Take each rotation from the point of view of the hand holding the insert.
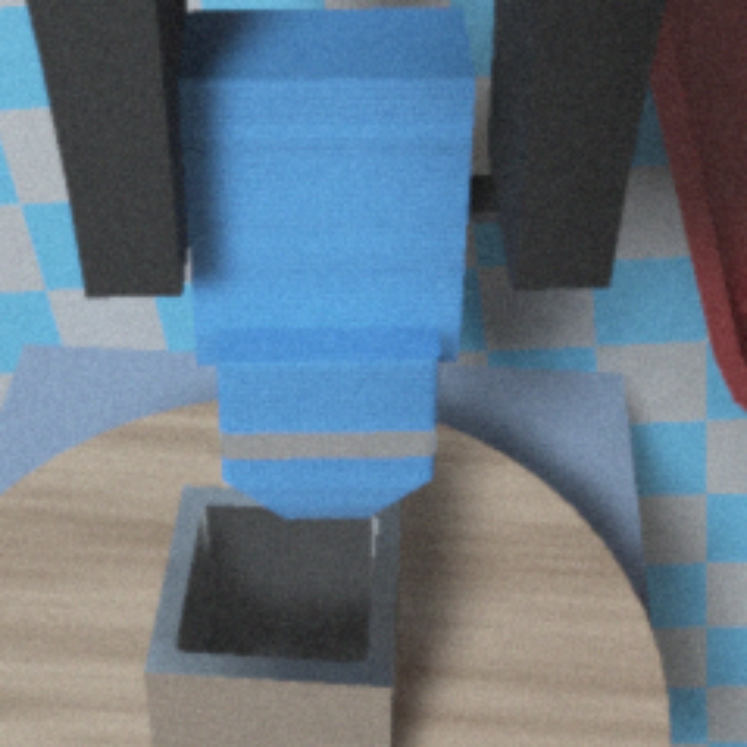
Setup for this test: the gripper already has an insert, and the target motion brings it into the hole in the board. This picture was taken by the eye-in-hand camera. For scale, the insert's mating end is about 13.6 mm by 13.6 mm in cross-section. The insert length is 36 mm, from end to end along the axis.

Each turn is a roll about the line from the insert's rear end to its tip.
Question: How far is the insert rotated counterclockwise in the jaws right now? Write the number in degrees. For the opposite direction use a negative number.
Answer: 0.0
